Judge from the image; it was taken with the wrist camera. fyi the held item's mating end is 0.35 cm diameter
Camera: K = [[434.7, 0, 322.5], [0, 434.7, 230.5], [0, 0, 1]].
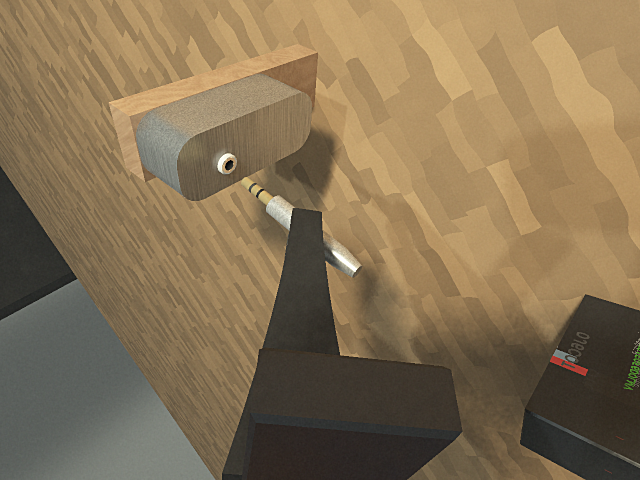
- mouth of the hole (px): (229, 165)
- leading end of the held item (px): (244, 180)
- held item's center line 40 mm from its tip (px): (335, 253)
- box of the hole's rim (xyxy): [224, 160, 233, 170]
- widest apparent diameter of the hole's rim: 11 px
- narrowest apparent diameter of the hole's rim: 8 px
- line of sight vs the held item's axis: 56.5°
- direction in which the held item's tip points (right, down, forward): [-0.73, -0.58, 0.36]
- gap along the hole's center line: 10 mm
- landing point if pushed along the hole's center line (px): (224, 167)
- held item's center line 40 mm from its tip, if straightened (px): (338, 241)
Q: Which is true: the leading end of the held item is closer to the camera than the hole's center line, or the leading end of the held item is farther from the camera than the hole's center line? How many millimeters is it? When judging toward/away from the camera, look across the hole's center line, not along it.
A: closer, 1 mm
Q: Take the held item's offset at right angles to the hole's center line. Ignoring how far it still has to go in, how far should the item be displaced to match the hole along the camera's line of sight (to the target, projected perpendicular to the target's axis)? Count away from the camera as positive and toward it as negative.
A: +1 mm
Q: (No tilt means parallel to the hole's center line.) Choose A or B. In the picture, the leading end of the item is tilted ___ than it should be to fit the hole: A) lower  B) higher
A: B
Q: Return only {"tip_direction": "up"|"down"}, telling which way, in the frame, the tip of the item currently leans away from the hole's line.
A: {"tip_direction": "up"}
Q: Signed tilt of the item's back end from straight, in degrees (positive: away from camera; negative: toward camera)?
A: +5.0°
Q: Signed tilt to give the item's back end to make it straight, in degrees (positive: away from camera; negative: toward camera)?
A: -5.0°
